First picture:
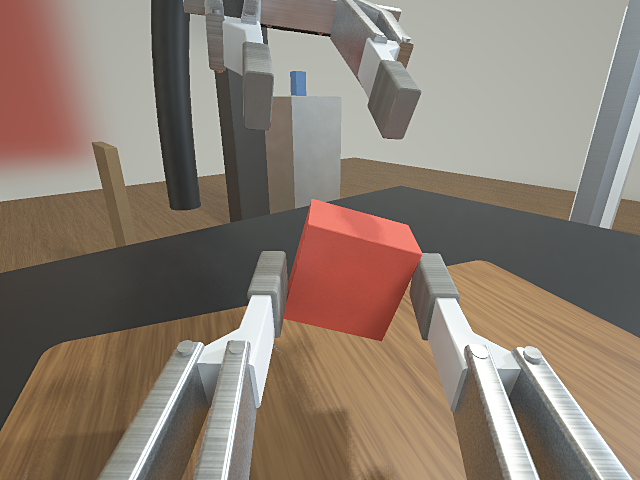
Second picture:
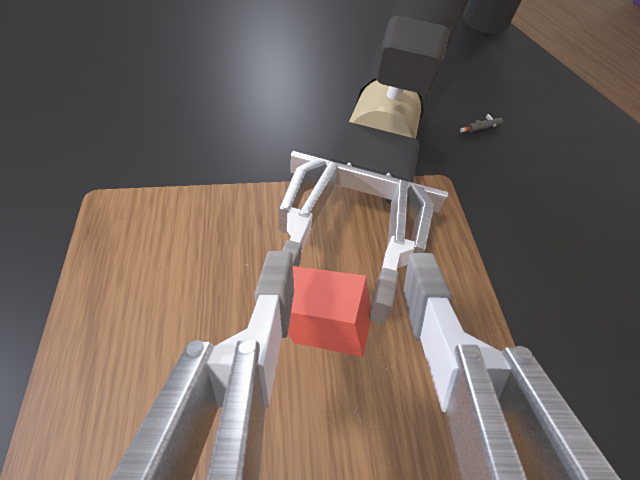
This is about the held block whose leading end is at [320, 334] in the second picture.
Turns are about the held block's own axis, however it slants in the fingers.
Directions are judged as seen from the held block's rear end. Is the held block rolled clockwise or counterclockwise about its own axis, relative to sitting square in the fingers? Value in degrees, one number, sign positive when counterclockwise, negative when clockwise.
-16
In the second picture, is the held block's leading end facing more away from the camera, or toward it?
toward
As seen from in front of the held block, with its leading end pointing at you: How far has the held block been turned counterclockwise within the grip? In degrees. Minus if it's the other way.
16
